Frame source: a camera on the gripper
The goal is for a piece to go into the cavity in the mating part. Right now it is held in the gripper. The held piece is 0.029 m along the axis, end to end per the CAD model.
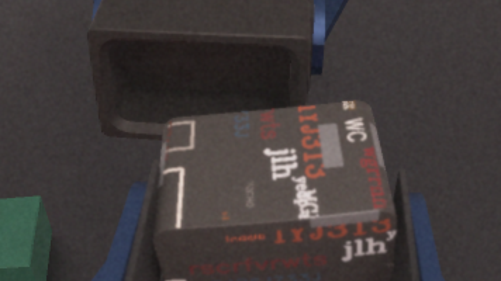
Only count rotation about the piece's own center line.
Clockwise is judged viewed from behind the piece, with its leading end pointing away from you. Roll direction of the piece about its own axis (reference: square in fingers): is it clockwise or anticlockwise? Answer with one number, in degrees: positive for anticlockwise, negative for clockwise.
6
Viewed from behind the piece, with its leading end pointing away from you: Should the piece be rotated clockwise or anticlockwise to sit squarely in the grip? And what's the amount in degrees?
6° clockwise
